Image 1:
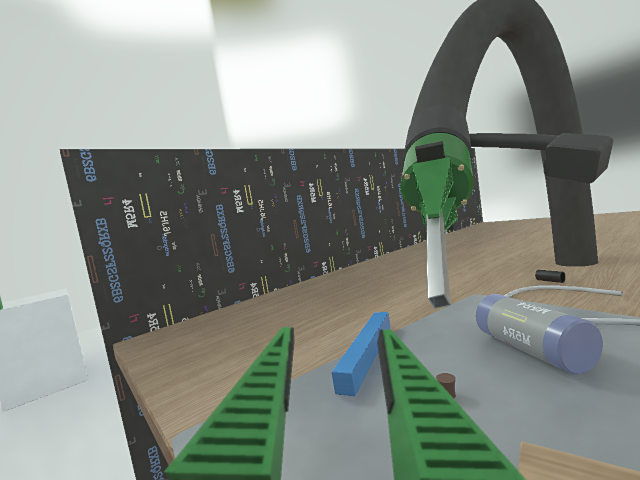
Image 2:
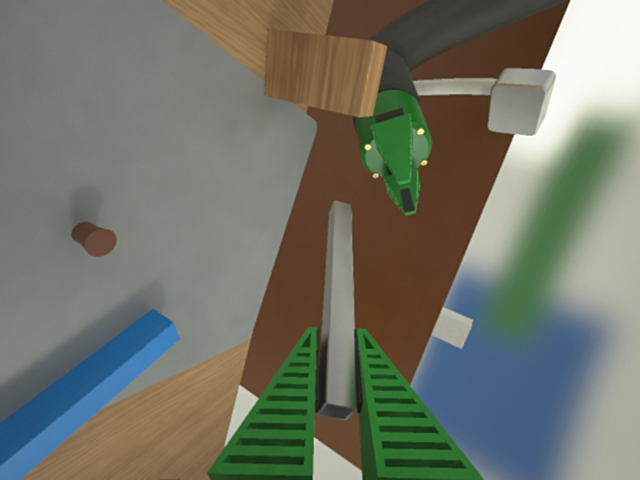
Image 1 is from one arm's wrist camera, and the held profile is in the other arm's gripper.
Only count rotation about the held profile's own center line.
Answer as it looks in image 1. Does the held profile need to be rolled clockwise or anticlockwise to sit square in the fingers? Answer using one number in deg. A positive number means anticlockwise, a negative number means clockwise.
-15
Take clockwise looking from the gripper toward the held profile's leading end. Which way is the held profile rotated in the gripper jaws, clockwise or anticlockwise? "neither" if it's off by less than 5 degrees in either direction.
clockwise
